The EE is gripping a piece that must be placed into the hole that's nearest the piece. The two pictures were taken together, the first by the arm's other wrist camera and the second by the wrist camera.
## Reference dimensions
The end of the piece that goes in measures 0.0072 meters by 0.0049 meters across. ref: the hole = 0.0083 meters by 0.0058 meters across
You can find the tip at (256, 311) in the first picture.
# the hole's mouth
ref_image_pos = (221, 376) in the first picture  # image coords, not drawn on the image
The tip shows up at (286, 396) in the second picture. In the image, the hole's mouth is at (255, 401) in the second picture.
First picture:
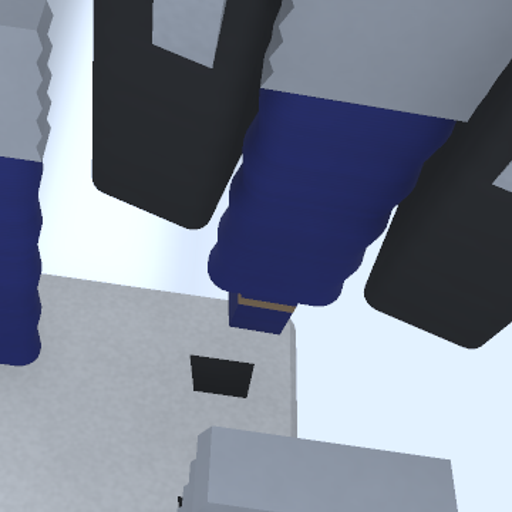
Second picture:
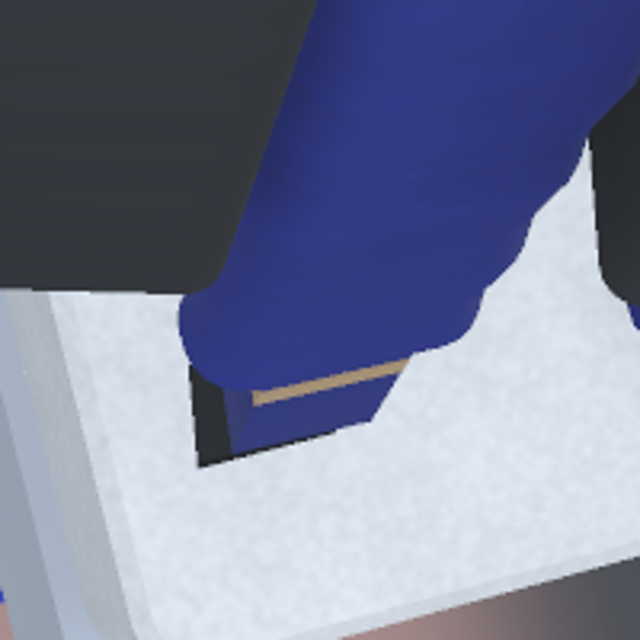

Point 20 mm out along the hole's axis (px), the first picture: (256, 256)
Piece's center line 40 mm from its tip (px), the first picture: (372, 70)
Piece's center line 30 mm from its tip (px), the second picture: (453, 54)
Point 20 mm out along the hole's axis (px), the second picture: (373, 377)
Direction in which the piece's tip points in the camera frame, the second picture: [-0.04, 0.26, 0.96]
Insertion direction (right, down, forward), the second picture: [-0.13, -0.08, 0.99]
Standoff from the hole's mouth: 12.0 mm
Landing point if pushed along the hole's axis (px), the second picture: (225, 408)
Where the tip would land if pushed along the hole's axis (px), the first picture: (235, 378)
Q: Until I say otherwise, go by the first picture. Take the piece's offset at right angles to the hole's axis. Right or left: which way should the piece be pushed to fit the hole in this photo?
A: It should be pushed to the left.
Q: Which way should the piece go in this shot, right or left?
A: It should go left.
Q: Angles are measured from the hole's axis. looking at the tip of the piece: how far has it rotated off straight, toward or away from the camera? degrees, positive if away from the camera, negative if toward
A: +20°
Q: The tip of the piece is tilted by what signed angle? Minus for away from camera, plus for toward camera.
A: -20°
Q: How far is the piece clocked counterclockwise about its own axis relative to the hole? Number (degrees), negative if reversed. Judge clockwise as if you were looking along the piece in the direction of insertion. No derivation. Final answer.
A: -2
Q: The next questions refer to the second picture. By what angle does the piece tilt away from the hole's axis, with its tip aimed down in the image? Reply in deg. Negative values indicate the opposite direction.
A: 20
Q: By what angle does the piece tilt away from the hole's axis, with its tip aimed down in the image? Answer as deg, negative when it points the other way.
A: 20
